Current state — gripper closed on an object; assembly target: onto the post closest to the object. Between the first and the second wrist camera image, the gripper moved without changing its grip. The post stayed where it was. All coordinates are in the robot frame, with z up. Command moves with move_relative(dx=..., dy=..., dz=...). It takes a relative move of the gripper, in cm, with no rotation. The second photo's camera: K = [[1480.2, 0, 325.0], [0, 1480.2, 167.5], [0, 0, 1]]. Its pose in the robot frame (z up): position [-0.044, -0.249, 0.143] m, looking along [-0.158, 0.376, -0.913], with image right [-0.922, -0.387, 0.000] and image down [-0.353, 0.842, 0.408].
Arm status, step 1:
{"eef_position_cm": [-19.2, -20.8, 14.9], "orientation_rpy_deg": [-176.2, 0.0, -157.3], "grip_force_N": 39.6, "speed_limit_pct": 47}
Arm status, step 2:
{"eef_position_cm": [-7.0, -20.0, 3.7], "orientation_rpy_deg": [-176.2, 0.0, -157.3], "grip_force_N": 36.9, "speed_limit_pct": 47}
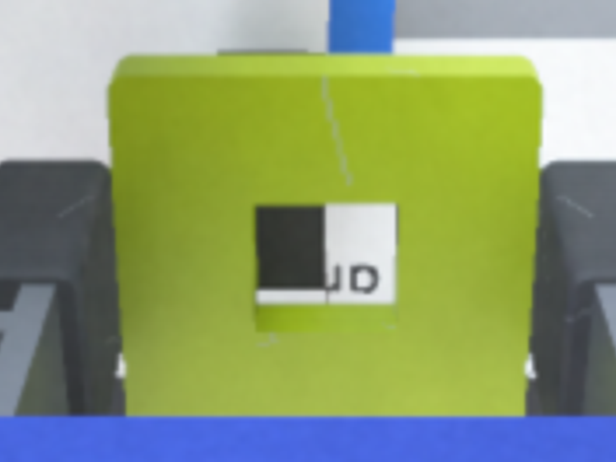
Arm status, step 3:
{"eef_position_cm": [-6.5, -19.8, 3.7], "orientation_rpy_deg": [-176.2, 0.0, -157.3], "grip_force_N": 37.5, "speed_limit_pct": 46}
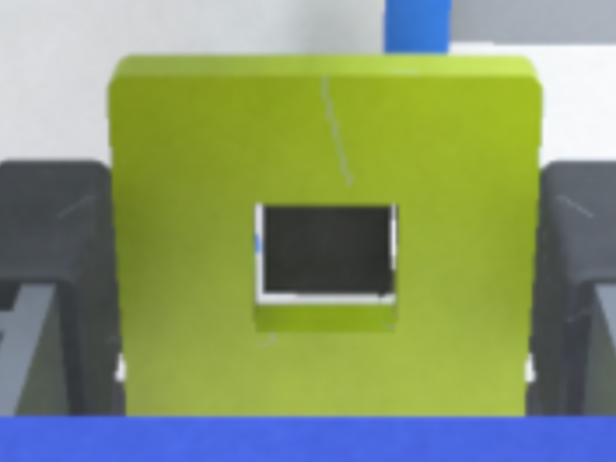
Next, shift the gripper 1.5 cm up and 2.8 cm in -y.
move_relative(dx=0.0, dy=-2.8, dz=1.5)
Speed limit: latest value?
46%
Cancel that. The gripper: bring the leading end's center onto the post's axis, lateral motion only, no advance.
move_relative(dx=0.0, dy=0.0, dz=0.0)
